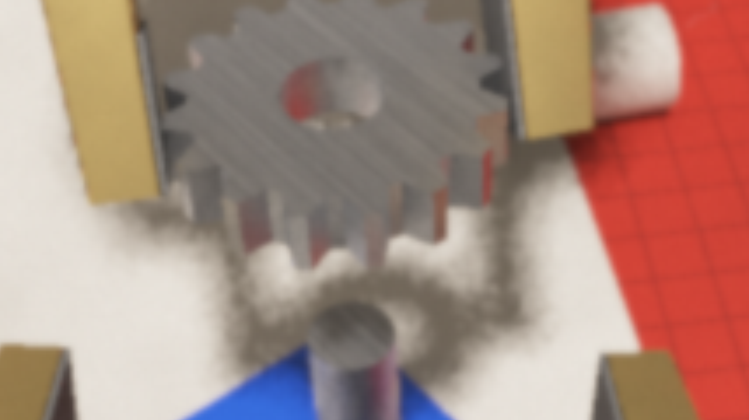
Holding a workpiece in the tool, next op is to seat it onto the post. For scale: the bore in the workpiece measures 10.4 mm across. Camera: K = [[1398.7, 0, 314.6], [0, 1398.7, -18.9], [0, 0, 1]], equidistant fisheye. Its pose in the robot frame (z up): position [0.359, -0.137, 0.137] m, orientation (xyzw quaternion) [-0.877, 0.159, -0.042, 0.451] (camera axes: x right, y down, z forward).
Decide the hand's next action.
It's lined up and straight, so guide it straight on.
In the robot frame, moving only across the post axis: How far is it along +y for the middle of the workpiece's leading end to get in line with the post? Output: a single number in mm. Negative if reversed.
0.0
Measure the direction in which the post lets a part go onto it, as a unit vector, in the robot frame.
[0.00, 0.00, -1.00]
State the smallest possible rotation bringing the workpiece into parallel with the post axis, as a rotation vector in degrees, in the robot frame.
[0, 0, 0]
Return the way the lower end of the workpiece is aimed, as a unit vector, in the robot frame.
[0.00, 0.00, -1.00]
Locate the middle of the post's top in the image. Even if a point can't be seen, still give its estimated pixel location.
(351, 334)
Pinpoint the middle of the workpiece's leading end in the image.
(336, 145)
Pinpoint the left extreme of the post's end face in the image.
(307, 338)
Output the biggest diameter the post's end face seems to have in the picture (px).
88 px
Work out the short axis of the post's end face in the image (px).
67 px
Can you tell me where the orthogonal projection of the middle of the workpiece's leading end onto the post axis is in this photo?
(336, 145)
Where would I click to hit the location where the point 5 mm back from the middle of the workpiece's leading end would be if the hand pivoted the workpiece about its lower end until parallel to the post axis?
(333, 108)
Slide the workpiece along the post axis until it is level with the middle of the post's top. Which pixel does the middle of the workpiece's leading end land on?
(351, 335)
